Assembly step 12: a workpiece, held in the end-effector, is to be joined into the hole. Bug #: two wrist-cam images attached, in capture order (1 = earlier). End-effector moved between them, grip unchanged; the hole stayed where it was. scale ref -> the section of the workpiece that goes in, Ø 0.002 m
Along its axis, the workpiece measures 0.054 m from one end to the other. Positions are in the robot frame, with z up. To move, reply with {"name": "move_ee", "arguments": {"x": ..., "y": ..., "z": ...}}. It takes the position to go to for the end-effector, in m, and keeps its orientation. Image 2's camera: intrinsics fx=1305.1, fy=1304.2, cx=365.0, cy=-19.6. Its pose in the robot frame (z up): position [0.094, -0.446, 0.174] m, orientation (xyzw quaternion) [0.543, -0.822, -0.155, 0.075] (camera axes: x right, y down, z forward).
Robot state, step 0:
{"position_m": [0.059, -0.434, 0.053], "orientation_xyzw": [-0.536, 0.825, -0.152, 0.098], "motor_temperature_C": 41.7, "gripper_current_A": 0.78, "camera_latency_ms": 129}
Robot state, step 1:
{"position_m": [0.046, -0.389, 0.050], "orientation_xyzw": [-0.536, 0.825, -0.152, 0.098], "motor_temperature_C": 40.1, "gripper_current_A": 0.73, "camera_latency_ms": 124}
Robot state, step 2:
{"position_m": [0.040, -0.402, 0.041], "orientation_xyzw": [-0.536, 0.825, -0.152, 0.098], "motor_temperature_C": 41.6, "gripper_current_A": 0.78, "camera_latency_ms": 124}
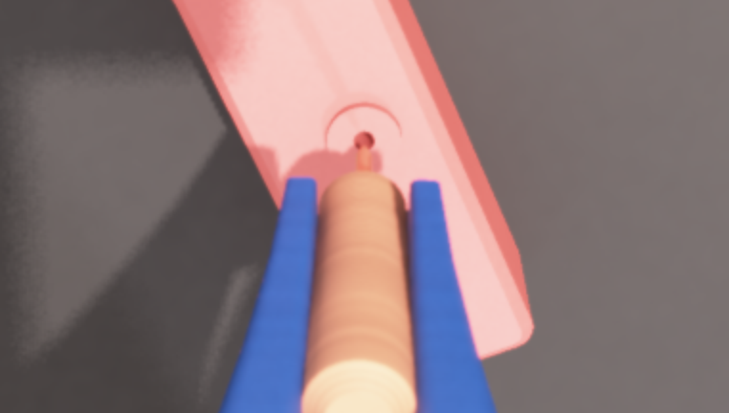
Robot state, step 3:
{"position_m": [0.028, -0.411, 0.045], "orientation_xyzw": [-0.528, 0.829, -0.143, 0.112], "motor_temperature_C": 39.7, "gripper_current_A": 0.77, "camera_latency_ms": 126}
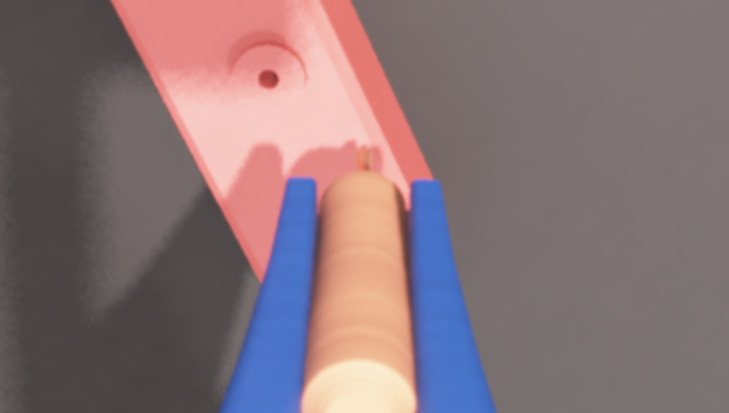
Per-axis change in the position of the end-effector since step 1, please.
[-0.018, -0.022, -0.005]

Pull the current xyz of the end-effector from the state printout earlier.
[0.028, -0.411, 0.045]
